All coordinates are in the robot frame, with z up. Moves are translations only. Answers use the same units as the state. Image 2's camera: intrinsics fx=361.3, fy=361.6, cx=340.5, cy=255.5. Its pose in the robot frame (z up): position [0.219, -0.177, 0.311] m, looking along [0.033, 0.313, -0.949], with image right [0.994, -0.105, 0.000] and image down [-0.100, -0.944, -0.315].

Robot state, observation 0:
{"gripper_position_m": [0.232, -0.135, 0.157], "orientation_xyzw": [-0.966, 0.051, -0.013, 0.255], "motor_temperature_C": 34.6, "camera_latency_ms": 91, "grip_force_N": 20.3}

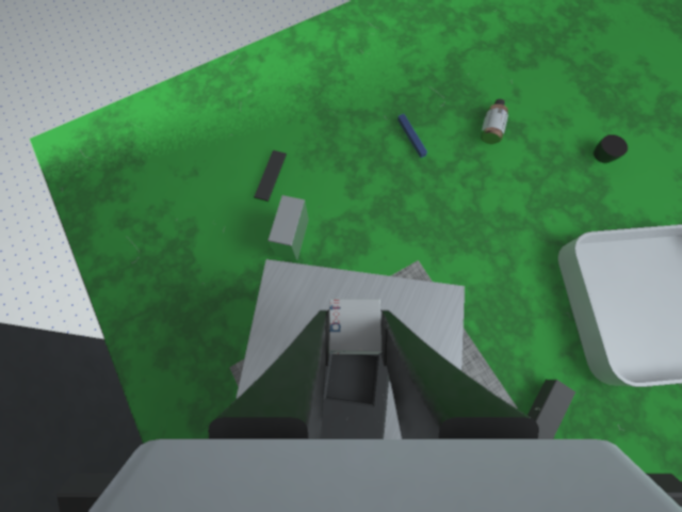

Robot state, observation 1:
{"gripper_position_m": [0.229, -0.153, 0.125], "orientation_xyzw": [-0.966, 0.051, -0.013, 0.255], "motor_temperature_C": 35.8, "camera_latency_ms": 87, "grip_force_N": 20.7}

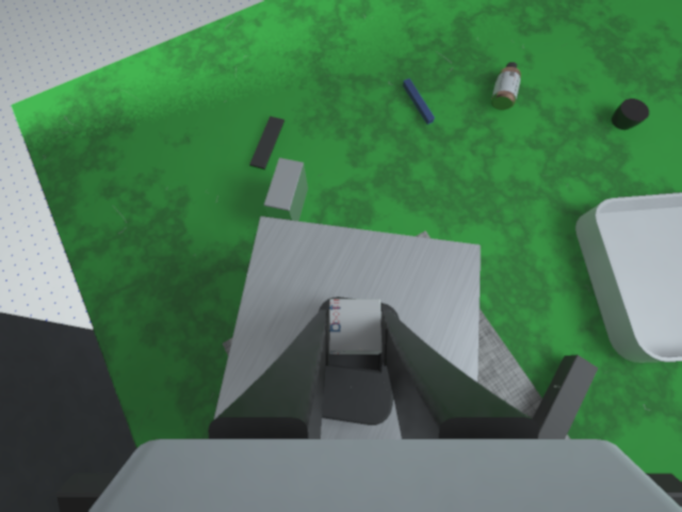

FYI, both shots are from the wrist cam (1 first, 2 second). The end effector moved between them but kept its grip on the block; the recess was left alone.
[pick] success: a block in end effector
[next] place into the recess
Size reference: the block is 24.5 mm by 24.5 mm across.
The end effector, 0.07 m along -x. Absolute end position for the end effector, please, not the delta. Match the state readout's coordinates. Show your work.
Now at [0.229, -0.153, 0.125]
Move by [-0.070, 0.000, 0.000]
x: 0.229 - 0.070 = 0.159
y: -0.153 + 0.000 = -0.153
z: 0.125 + 0.000 = 0.125
Answer: [0.159, -0.153, 0.125]

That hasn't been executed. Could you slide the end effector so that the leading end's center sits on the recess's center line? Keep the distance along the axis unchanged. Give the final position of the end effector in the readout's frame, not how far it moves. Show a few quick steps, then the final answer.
Now at [0.229, -0.153, 0.125]
Move by [0.001, -0.005, 0.000]
x: 0.229 + 0.001 = 0.230
y: -0.153 - 0.005 = -0.158
z: 0.125 + 0.000 = 0.125
Answer: [0.230, -0.158, 0.125]
